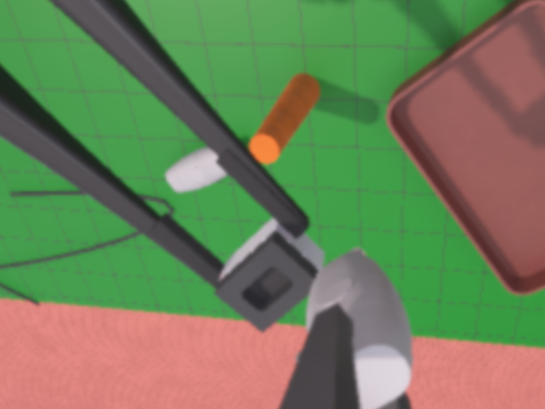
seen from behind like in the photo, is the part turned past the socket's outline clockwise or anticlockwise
clockwise

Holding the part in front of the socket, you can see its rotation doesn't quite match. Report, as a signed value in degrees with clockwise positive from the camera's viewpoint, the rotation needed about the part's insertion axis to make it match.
-10 degrees

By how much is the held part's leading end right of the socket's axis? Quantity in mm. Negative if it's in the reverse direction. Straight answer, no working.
23.5

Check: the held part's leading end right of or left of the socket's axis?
right

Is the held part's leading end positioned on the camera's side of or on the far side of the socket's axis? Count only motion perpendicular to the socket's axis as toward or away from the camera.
camera's side

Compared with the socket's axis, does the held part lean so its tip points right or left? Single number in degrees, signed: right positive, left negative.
-4

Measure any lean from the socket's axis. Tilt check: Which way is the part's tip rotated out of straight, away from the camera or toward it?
The tip is rotated 9° away from the camera.

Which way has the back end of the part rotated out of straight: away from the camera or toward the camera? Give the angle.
Toward the camera, 9°

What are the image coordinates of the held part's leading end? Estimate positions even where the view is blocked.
(345, 270)

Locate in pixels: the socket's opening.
(267, 289)

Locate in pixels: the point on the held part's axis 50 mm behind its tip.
(361, 345)

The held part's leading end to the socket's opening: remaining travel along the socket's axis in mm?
2.9 mm

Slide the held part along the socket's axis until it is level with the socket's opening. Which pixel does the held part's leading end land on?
(345, 265)

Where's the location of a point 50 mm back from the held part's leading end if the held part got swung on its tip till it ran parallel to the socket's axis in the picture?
(341, 369)

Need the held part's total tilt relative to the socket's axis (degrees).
9 degrees
